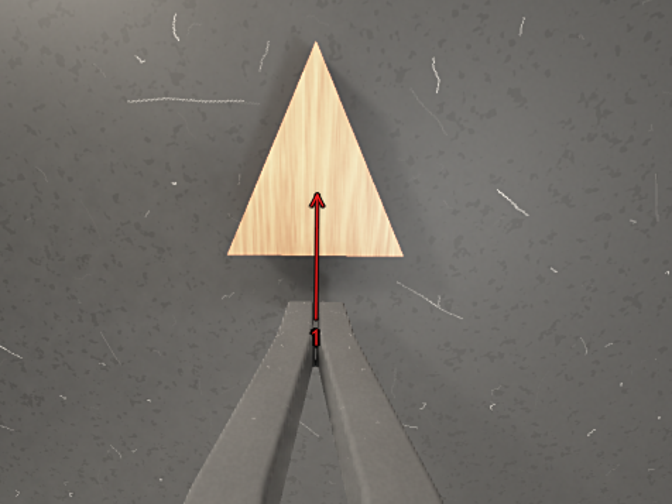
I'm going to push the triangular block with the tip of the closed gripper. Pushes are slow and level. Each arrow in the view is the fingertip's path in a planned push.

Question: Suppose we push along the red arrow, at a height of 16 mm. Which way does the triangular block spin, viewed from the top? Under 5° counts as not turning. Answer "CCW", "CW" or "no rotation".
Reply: no rotation
